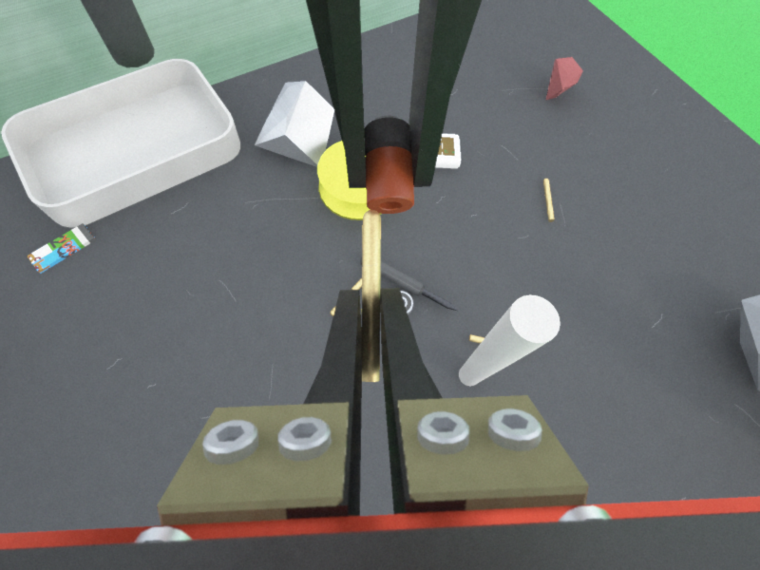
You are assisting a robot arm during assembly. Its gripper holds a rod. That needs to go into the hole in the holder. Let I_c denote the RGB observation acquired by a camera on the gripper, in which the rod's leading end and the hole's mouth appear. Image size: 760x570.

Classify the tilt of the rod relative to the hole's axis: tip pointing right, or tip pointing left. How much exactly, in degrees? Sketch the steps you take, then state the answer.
Tip at (371, 210)
30 mm back along its center line: (370, 320)
If it were straight, that would be at (375, 320)
The difference has a component of 5.1 px left
At about 3.81 px/mm, that's 5.1 / 3.81 = 1.3 mm
Its rear end leans asin(1.3 / 30) = 2° that way, so its tip points right
Answer: Right, 2°

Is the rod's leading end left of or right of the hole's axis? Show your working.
Tip at (371, 210), hole at (390, 206)
Gap along the axis ≈ 0.9 mm
Pushed straight in, it lands at (371, 206)
Its miss has a component of 18.8 px left
Scale that way ≈ 3.67 px/mm
Offset = 18.8 / 3.67 = 5.1 mm
Answer: Left

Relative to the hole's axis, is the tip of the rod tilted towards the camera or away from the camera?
Towards
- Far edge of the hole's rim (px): (390, 209)
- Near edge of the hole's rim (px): (390, 202)
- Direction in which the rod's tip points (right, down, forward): [0.01, -1.00, 0.09]
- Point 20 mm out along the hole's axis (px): (393, 278)
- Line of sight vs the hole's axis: 69°
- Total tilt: 6°
